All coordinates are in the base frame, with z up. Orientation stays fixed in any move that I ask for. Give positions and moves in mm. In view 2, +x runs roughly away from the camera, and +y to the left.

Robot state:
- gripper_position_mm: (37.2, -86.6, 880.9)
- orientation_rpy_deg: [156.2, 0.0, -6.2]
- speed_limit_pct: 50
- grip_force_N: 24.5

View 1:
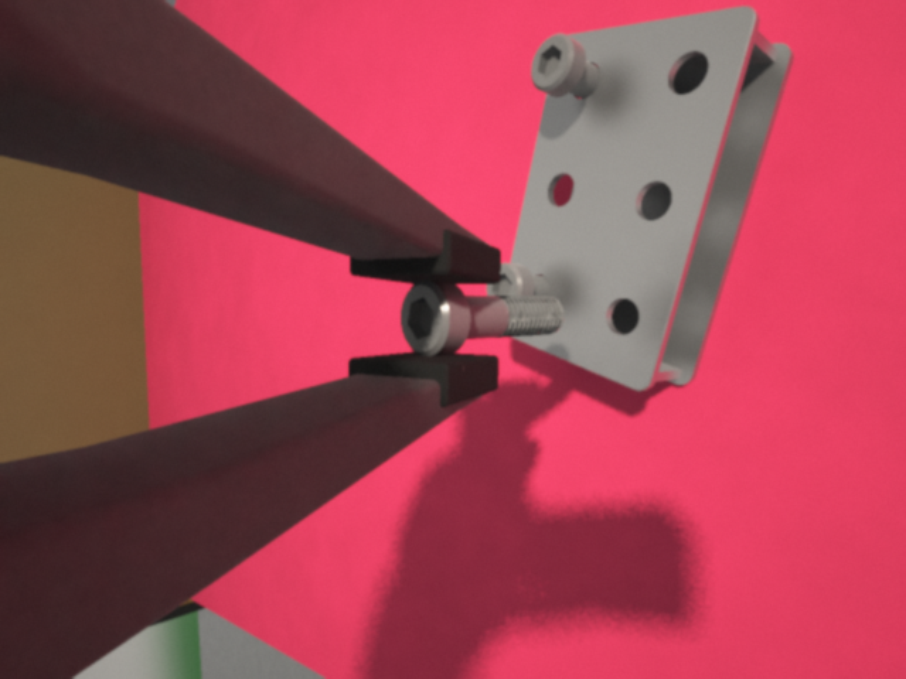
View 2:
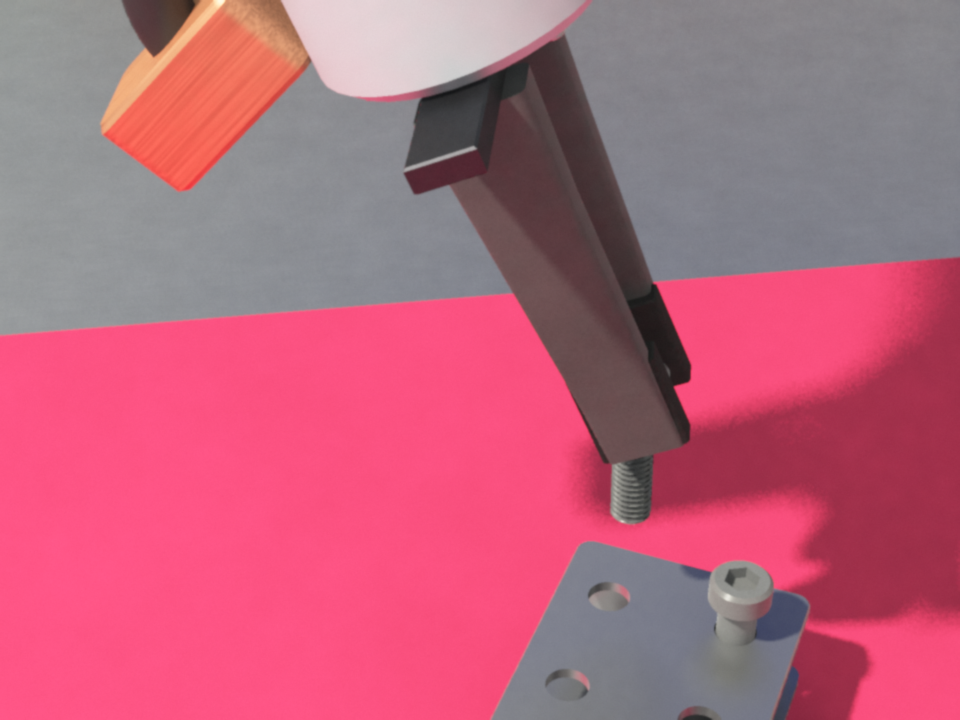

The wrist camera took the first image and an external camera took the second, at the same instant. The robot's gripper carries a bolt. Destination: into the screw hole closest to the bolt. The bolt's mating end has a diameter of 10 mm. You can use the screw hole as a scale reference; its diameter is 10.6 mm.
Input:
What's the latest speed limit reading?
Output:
50%

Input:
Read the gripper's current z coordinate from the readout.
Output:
880.9
